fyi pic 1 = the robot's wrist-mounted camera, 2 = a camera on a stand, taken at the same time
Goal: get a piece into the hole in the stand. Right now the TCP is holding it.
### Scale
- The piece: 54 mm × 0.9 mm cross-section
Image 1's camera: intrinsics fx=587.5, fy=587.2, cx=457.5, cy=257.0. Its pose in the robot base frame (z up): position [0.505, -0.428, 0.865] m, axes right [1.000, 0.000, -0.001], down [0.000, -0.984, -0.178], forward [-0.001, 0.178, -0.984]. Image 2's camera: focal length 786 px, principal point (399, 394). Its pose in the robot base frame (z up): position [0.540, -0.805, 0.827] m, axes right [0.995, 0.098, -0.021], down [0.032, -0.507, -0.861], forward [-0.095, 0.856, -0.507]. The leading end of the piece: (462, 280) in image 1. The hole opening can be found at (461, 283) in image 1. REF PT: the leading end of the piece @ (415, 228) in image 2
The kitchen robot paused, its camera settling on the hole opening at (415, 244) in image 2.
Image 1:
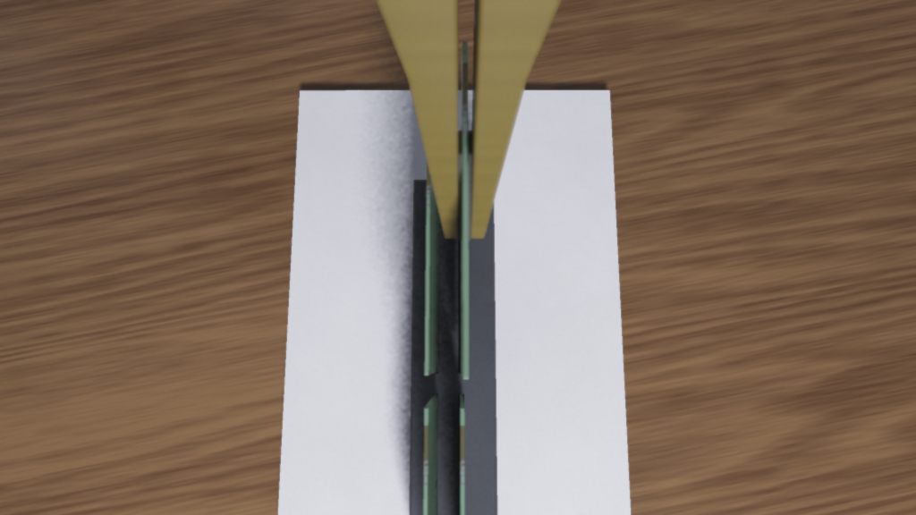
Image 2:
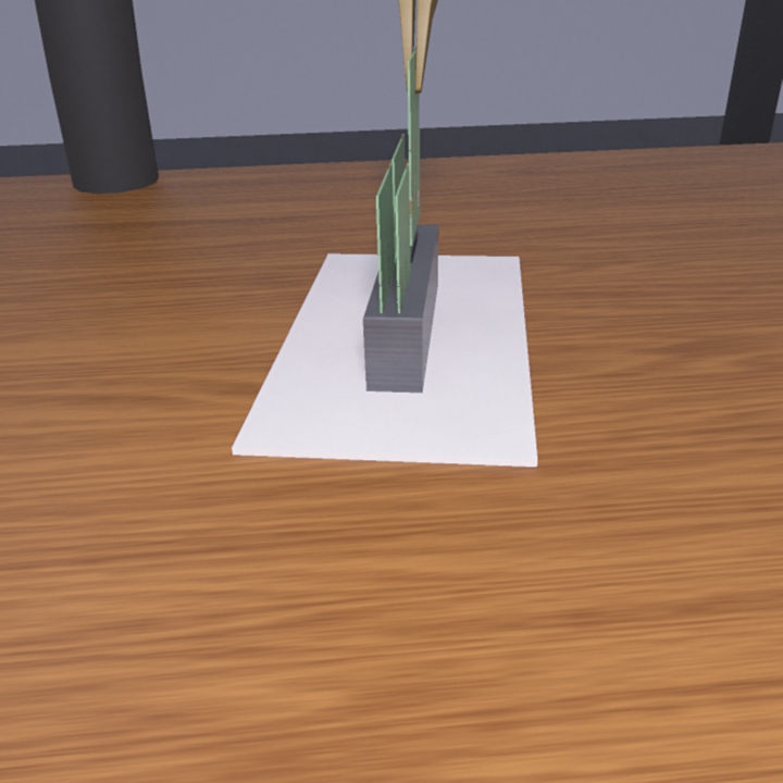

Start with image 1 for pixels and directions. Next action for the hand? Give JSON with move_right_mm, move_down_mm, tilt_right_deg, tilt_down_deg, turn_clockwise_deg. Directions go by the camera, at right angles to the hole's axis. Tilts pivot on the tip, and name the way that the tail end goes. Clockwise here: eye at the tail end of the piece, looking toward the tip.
{"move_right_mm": -0.2, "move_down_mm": -0.1, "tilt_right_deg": 0, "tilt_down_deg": 0, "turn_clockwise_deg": 0}
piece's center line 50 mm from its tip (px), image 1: (463, 247)
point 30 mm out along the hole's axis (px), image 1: (461, 268)
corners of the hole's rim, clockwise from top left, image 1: (458, 201), (463, 201), (464, 370), (458, 370)
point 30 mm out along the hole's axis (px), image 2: (414, 188)
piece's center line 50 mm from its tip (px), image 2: (414, 131)
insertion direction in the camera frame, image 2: [0.02, 0.86, 0.51]
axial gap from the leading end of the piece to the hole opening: 8.6 mm
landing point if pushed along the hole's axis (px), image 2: (415, 244)
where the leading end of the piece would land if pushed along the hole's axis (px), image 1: (462, 284)
